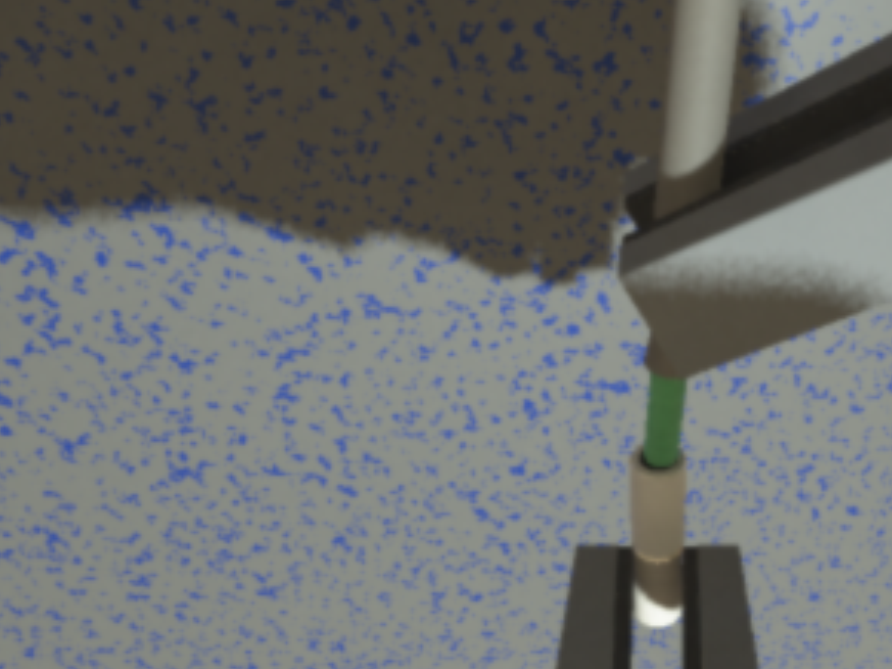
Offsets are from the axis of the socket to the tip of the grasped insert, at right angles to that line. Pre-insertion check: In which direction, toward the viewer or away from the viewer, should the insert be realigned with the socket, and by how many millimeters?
Away from the viewer, 1.2 mm
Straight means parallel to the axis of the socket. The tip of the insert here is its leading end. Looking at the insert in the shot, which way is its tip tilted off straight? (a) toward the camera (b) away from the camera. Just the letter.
a
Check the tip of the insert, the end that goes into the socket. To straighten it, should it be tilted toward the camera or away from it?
Away from it
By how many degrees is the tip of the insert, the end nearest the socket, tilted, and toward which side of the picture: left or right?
4° to the left
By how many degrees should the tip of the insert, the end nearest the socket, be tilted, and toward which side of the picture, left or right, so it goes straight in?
4° to the right
